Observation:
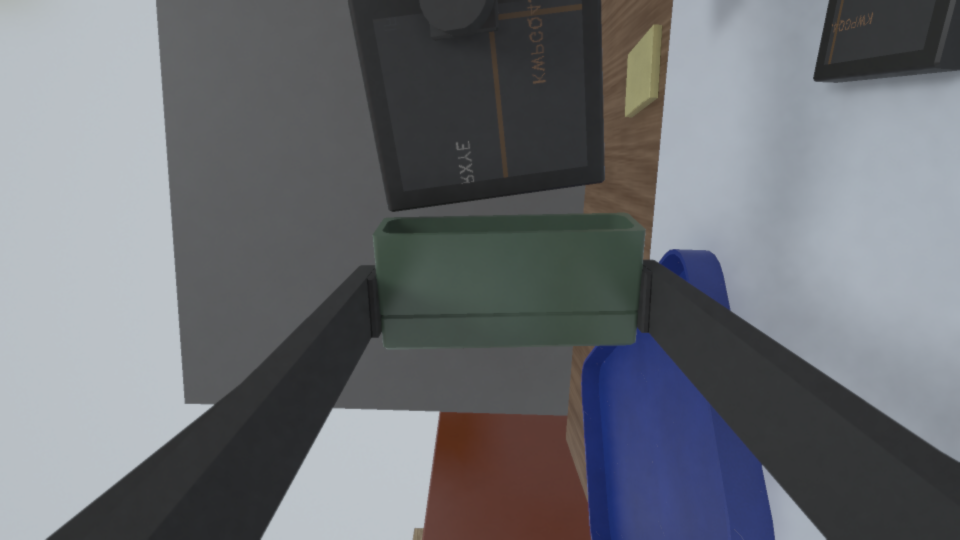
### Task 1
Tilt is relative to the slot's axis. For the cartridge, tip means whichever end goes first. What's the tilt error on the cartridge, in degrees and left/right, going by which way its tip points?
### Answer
5.4° right
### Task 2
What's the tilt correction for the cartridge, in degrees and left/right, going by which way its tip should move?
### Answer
5.4° left
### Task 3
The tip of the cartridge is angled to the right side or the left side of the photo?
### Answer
It is angled to the right side.
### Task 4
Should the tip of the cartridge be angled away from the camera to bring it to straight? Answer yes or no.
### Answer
no
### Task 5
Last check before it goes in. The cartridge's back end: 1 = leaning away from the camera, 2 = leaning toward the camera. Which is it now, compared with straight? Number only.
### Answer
2
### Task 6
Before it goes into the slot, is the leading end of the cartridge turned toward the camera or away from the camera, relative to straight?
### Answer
away
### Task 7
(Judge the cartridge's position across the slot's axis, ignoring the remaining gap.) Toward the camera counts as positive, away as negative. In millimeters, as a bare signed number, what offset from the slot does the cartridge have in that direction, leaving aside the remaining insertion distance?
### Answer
-9.9
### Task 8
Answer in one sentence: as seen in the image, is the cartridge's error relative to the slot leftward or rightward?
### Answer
Its error is leftward.
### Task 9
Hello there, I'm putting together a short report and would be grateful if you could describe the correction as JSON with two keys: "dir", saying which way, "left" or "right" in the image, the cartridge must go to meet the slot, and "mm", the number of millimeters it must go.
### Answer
{"dir": "right", "mm": 2.8}
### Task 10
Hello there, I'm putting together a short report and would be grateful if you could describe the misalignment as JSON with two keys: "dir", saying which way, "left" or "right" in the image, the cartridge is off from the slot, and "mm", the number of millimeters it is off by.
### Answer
{"dir": "left", "mm": 2.8}
